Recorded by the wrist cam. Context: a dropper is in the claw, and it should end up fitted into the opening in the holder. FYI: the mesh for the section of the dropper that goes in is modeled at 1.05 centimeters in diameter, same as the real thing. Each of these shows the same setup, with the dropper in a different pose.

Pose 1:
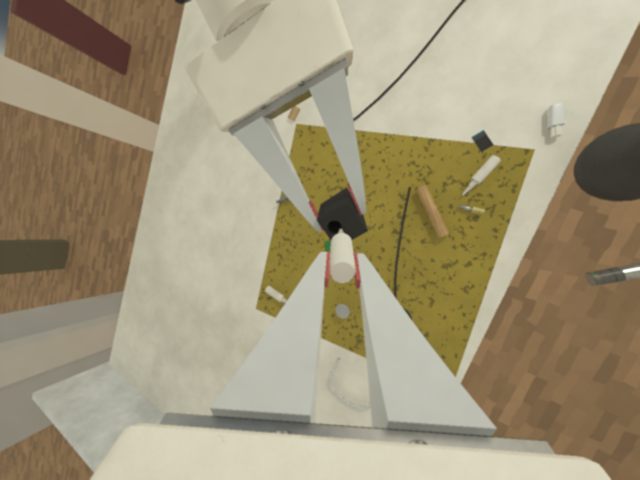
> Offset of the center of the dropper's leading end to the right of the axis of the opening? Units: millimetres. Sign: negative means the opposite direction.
5.8
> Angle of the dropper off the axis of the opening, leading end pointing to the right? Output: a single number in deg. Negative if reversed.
-0.1
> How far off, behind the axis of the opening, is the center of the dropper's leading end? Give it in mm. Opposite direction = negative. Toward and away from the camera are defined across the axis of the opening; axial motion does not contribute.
2.1
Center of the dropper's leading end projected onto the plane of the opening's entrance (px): x=340, y=229

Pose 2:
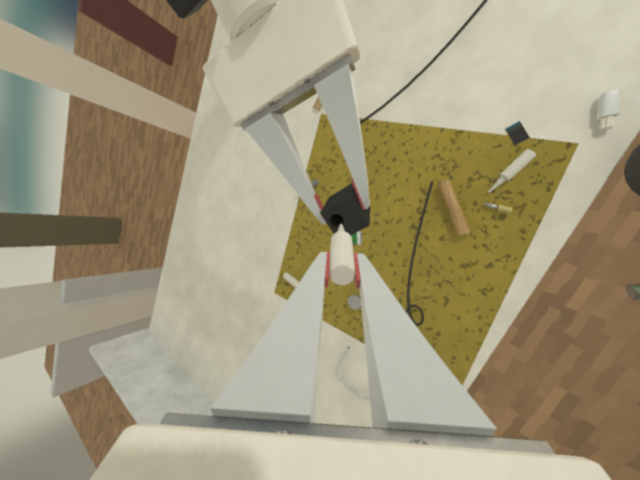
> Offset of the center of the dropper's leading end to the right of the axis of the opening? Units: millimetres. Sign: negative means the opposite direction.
5.4
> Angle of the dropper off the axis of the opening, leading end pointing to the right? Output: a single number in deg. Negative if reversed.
-7.4
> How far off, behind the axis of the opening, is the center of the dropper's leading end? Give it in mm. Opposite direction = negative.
-1.6
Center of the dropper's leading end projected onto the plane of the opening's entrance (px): x=342, y=220

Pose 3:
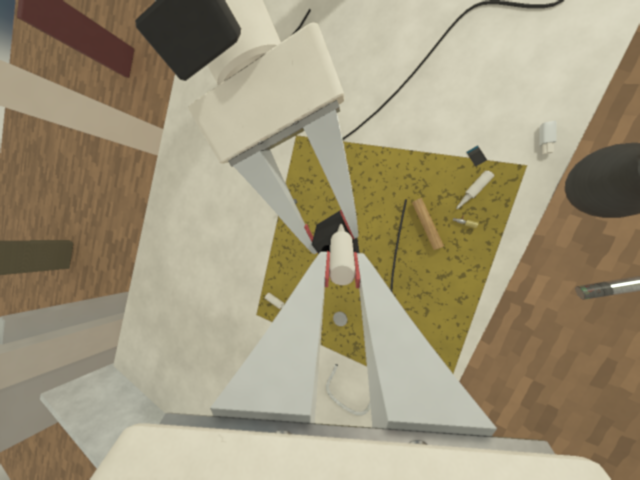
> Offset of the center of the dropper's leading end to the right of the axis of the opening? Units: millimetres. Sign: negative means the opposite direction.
10.8
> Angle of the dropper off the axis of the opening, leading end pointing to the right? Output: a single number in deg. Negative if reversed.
-0.5
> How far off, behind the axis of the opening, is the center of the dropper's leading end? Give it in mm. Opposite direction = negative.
-28.3
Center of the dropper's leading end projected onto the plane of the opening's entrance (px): x=341, y=224

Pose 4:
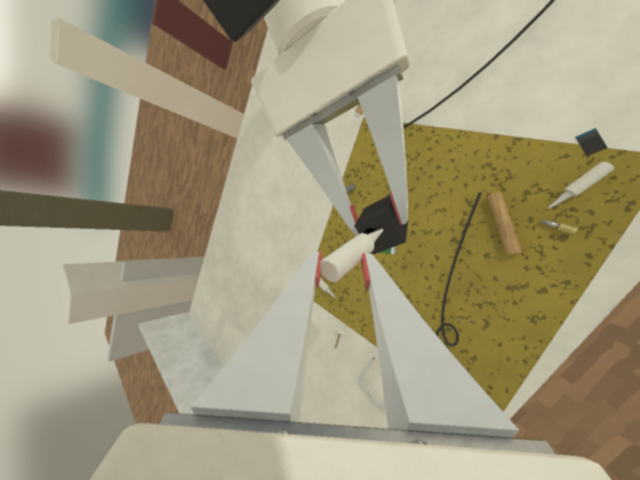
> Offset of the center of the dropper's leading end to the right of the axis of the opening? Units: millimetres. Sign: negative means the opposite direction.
7.6
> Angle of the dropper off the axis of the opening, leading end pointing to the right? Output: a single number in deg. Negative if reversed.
17.5
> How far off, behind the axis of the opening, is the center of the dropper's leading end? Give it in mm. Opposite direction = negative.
-10.6
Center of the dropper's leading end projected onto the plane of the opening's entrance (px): x=382, y=227

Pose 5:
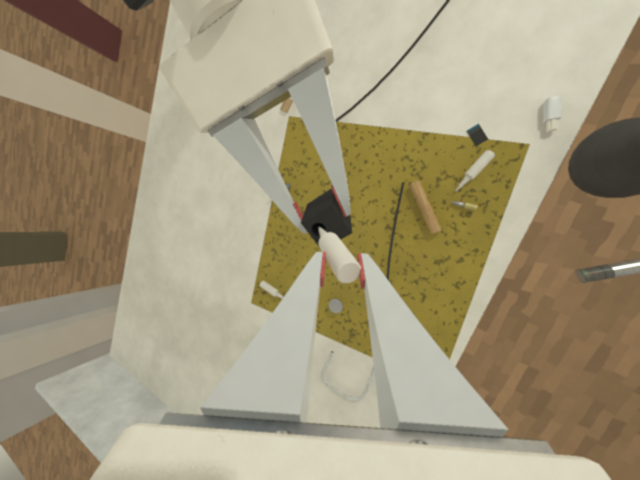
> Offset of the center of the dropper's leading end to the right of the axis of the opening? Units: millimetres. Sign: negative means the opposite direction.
0.8
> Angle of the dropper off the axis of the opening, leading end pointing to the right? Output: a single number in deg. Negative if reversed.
-17.3
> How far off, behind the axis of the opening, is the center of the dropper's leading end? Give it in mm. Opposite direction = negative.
-1.6
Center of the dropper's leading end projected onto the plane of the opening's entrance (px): x=319, y=228

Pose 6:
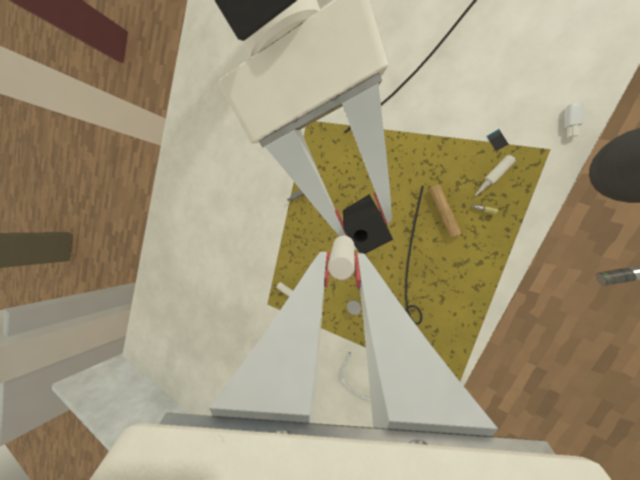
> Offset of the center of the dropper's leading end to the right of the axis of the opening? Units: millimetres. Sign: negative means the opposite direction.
-14.6
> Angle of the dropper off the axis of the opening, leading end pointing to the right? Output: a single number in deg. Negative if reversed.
1.6
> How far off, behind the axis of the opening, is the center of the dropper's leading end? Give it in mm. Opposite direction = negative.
-4.6
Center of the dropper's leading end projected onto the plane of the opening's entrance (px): x=344, y=233

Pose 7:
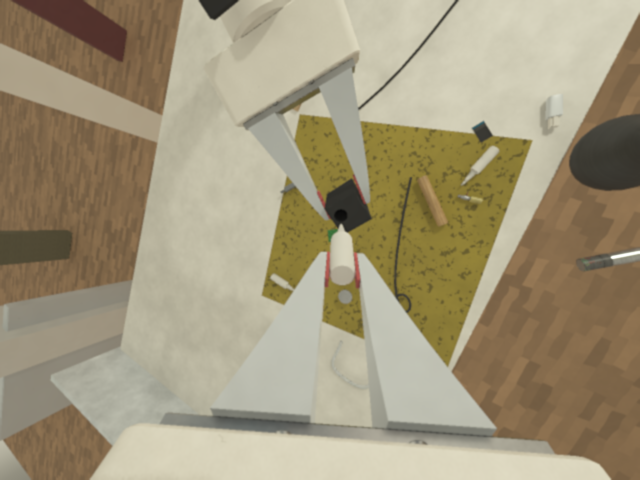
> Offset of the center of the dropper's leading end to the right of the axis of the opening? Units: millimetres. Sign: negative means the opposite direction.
0.0
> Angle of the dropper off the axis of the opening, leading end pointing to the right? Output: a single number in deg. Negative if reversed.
0.0
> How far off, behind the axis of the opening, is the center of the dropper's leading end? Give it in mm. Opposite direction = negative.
0.0
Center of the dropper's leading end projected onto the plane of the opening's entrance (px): x=340, y=215

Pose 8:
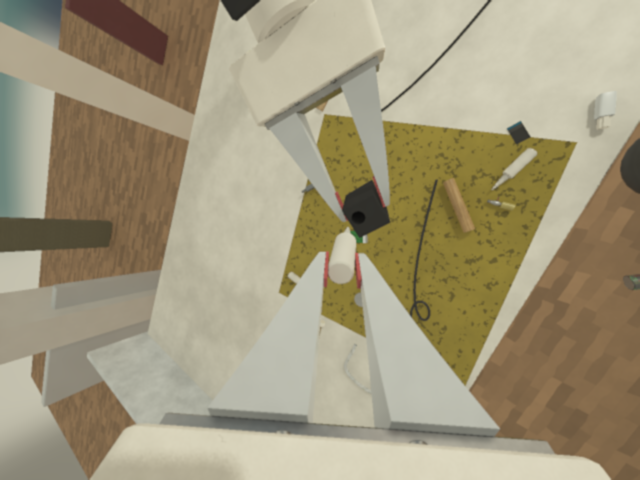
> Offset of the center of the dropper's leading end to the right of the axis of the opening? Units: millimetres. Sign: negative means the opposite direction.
-8.4
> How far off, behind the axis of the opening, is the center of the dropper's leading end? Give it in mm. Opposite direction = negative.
3.0
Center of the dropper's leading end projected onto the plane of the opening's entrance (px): x=349, y=219
